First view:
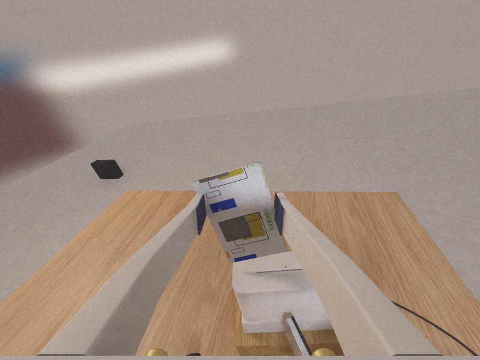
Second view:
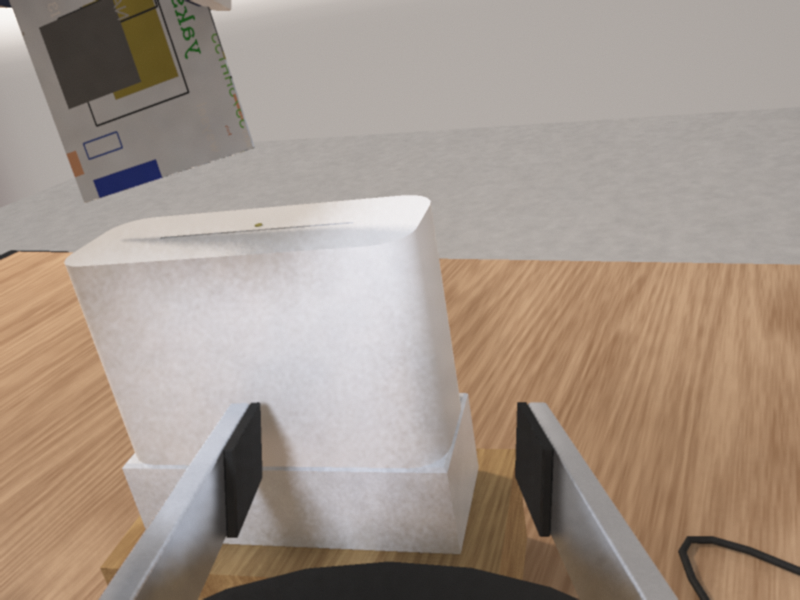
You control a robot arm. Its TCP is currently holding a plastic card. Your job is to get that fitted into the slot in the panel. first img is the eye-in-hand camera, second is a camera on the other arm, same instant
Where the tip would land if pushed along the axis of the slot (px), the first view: [259, 266]
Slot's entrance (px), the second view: [253, 230]
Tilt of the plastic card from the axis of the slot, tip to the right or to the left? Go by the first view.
Right
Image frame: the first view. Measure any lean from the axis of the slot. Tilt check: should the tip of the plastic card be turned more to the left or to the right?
left
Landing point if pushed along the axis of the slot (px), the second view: [181, 229]
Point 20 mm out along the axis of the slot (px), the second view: [233, 154]
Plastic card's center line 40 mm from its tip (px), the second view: [112, 23]
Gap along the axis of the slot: 15 mm
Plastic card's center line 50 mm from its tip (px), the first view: [240, 212]
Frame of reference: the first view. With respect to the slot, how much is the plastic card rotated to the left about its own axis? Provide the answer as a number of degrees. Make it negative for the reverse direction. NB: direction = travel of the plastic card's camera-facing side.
0
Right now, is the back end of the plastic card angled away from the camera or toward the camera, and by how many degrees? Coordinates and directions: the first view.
Away from the camera, 11 degrees
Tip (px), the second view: [166, 176]
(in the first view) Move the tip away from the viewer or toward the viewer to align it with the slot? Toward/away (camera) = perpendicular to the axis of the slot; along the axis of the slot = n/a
Toward
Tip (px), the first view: [258, 257]
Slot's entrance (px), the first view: [286, 270]
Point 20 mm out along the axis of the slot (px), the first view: [286, 257]
